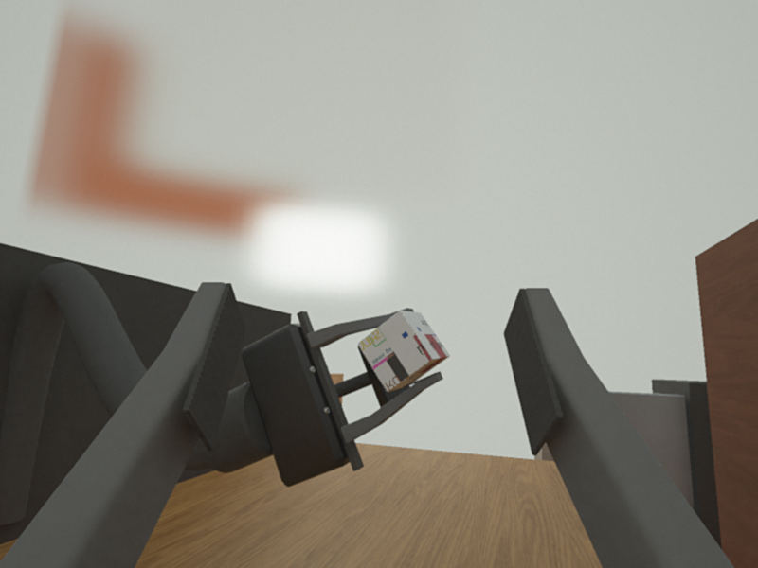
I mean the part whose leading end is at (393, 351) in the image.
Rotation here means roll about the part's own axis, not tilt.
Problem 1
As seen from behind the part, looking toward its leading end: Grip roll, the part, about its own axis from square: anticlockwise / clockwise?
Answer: Clockwise

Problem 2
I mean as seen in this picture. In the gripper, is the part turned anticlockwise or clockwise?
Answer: Anticlockwise
